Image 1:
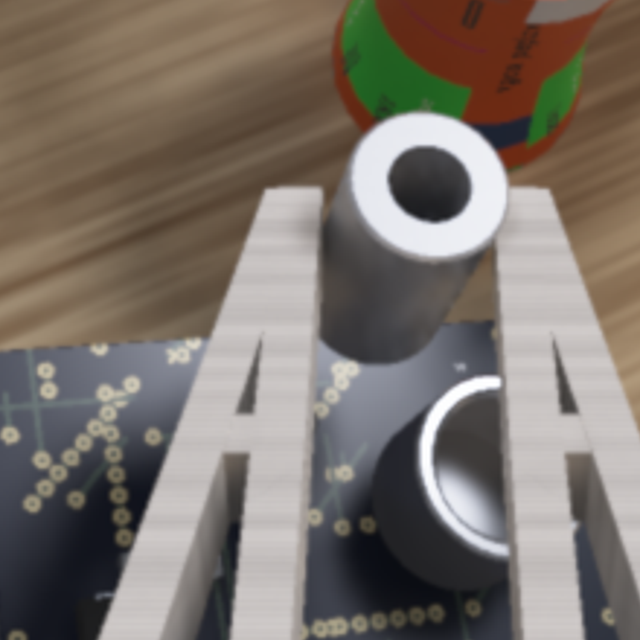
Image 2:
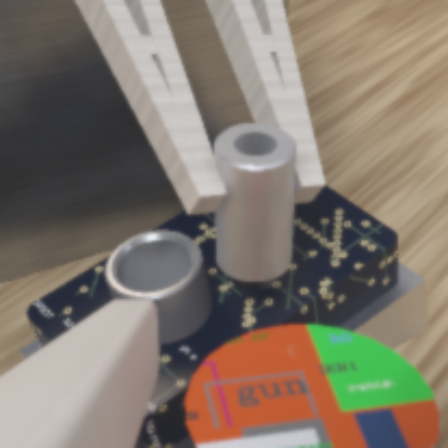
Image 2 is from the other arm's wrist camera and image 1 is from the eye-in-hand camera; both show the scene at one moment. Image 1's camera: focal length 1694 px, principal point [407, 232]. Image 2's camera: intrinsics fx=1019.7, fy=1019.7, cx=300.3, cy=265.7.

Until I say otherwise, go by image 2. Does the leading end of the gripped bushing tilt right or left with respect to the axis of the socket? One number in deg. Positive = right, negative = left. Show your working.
Leading end at [254, 256]
20 mm back along its center line: [255, 156]
If it were straight, that would be at [237, 162]
The difference has a component of 19.3 px right
At about 6.58 px/mm, that's 19.3 / 6.58 = 2.9 mm
Its rear end leans asin(2.9 / 20) = 8° that way, so its leading end points left
So: -8

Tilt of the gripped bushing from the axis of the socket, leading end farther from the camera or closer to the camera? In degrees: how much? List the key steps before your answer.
Leading end at [254, 256]
20 mm back along its center line: [255, 156]
If it were straight, that would be at [237, 162]
The difference has a component of 3.9 px farther from the camera
At about 4.13 px/mm, that's 3.9 / 4.13 = 0.9 mm
Its rear end leans asin(0.9 / 20) = 3° that way, so its leading end points closer to the camera
So: 3° closer

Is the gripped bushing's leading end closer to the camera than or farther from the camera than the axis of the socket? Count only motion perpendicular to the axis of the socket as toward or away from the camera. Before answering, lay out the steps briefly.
Image 2: leading end at [254, 256], socket at [153, 262]
Image 1: leading end at [373, 297], socket at [507, 465]
Let g be the gap along the axis, d the offset away from image 2's camera, and s the offset to the right in image 2
s ≈ 16.7 mm
In image 2 it looks -3.5 mm out along the axis: 0.73 g + 0.68 d - 0.04 s = -3.5
In image 1 it looks -1.3 mm out along the axis: 0.49 g - 0.7 d - 0.52 s = -1.3
Solving: g = 3.6 mm, d = -8.0 mm
So: Closer
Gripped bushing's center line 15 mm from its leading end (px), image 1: [409, 224]
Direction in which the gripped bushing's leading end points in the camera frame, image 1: [-0.21, 0.41, 0.89]
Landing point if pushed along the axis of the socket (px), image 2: [256, 272]
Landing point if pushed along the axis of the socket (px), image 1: [359, 312]

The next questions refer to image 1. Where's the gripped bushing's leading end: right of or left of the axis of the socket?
Left
